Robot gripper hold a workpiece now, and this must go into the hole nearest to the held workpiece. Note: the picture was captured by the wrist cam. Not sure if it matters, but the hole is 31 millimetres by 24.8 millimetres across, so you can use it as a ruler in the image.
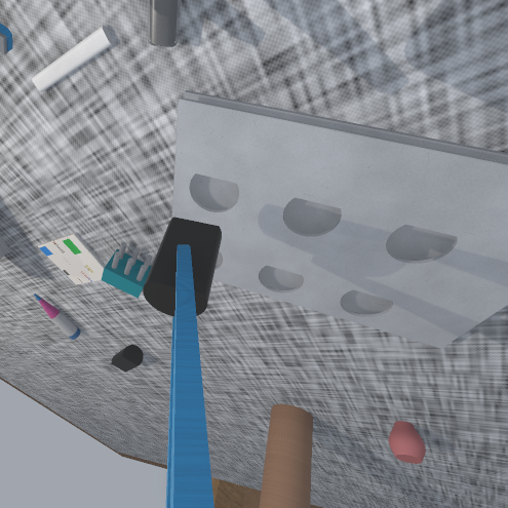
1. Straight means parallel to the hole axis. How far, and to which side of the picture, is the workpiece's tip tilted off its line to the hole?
5° to the left
